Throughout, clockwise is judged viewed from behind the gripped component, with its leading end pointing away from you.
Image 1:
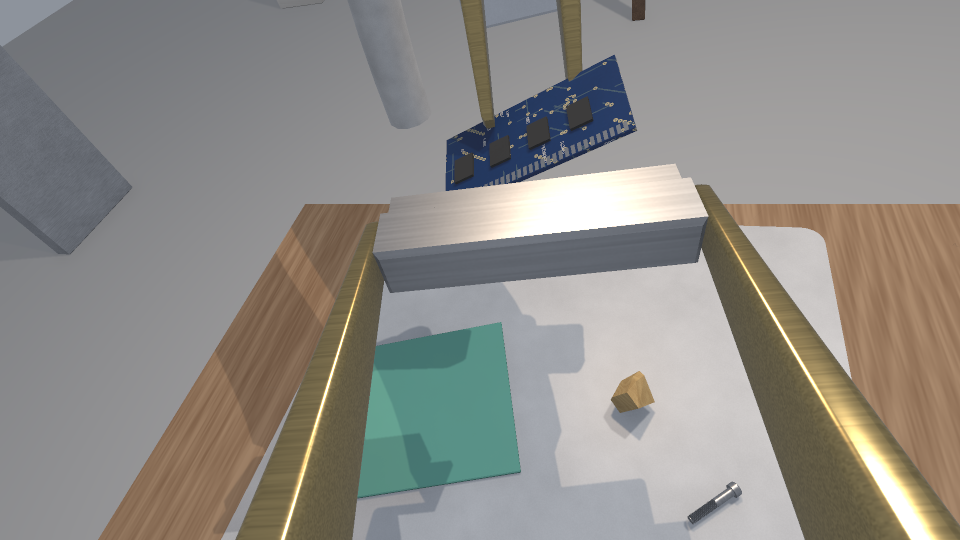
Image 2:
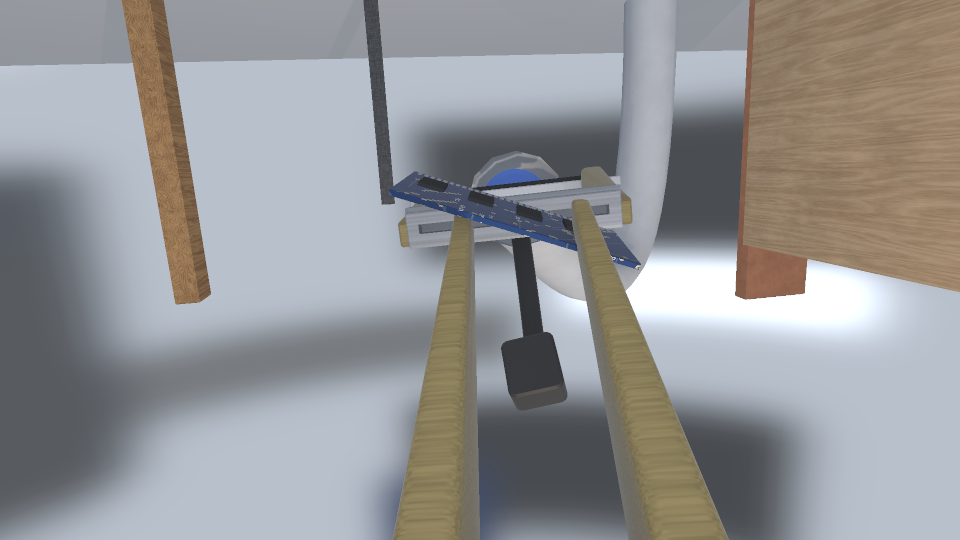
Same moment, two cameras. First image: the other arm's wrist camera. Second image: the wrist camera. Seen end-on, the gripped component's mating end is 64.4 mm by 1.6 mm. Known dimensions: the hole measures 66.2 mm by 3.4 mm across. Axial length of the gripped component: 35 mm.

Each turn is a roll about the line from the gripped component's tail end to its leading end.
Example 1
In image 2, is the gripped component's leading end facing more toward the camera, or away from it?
Away
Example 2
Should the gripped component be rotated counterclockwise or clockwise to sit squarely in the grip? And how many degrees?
Counterclockwise, 23°
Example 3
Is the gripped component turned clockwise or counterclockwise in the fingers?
Clockwise
